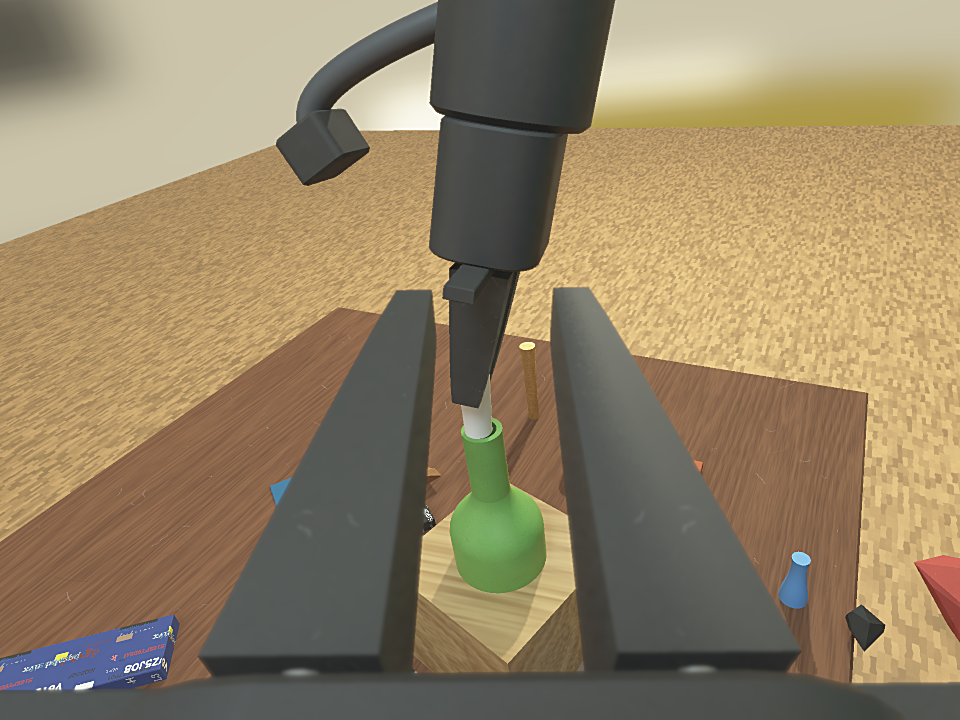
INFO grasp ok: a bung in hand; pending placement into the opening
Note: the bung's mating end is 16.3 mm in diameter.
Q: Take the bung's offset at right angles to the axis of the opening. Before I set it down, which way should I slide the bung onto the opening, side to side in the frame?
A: Right

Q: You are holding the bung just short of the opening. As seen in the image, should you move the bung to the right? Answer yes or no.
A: Yes

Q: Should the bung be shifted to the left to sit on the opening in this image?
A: No
